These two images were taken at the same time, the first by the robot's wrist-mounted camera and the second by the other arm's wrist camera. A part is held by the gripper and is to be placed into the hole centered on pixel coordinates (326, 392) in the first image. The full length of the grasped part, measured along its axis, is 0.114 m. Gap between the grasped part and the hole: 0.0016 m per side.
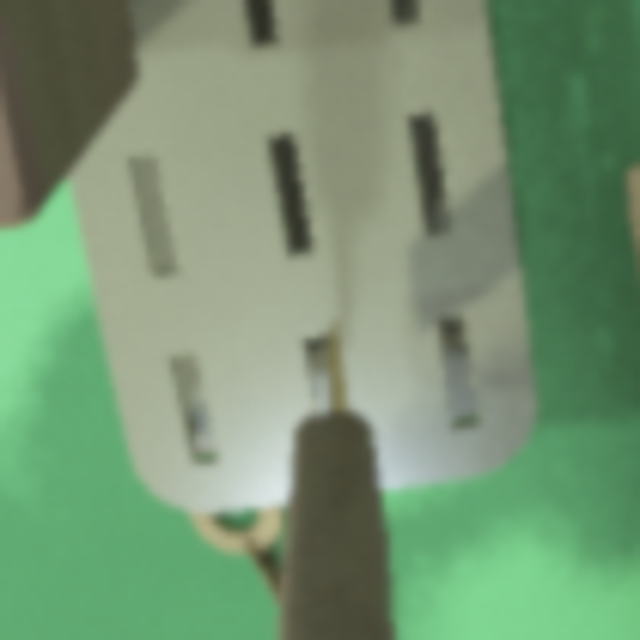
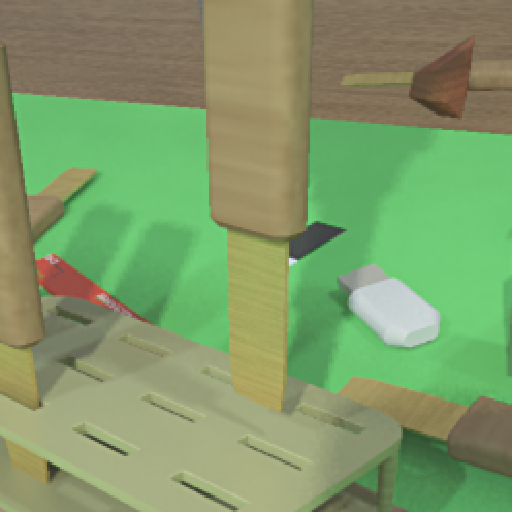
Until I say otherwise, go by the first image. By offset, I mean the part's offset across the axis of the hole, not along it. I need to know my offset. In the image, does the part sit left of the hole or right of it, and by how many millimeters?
Right of it, 2.5 mm

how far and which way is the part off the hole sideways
2.5 mm right

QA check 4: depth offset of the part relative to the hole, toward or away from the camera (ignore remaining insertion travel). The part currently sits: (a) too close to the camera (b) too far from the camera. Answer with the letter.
a

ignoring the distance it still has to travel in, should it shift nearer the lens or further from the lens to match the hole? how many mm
further from the lens, 9.2 mm
